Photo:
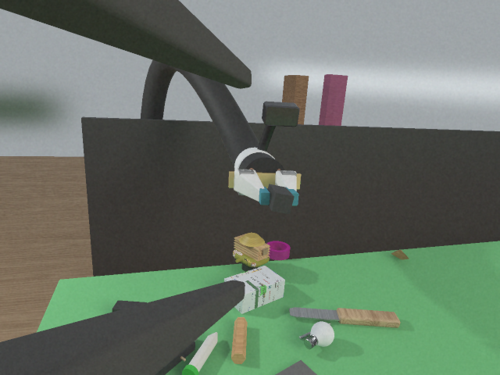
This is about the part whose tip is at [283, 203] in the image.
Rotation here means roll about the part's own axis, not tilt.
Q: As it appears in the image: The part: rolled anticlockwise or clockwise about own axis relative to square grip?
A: Clockwise
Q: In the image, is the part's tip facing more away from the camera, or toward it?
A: Toward
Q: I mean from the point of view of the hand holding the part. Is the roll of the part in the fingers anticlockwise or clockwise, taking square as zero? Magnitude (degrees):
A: Anticlockwise, 10°
